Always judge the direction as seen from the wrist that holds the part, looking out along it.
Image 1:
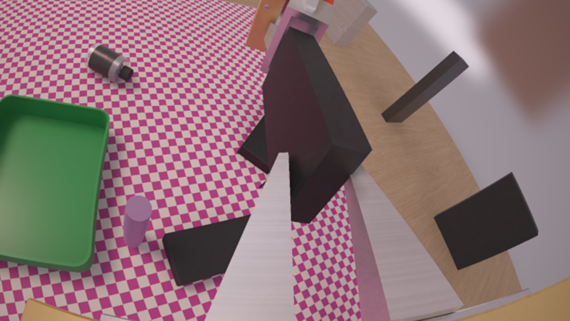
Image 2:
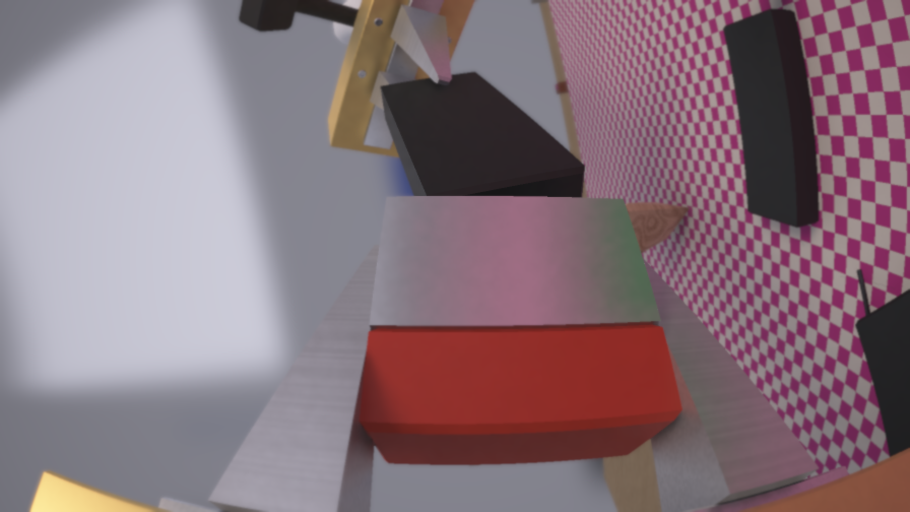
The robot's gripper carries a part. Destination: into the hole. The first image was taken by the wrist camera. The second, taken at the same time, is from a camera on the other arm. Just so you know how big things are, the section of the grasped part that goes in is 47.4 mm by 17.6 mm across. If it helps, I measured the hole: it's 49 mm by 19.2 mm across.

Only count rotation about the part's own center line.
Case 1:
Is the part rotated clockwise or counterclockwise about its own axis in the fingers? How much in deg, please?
clockwise, 24 degrees
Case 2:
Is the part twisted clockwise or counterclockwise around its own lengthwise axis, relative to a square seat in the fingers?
clockwise
